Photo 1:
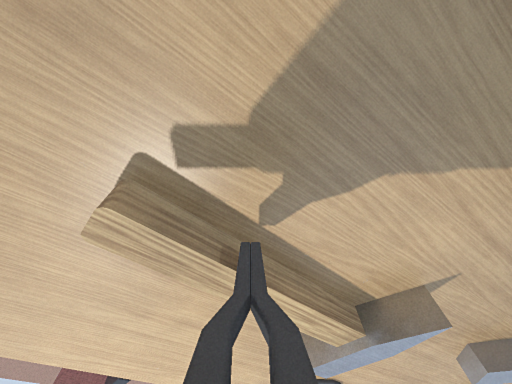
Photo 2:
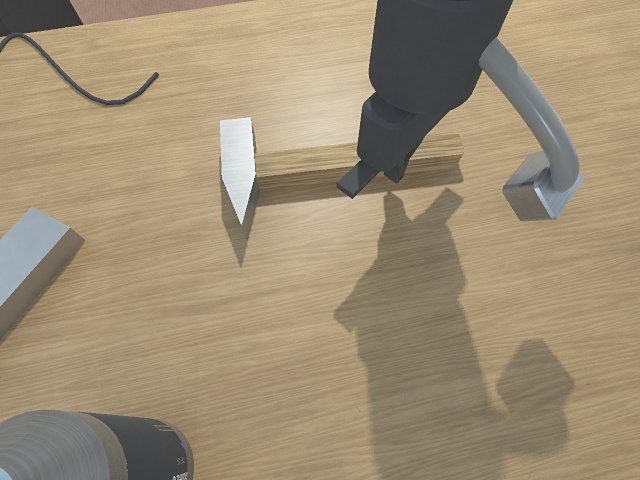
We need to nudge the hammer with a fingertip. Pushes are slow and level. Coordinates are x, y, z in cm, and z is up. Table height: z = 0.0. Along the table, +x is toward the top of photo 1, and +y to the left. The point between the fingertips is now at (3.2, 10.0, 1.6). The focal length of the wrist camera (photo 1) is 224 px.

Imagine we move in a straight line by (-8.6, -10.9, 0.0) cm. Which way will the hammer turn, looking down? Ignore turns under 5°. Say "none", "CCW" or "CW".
CW

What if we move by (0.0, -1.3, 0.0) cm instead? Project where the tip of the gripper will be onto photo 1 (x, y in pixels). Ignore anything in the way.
(277, 251)
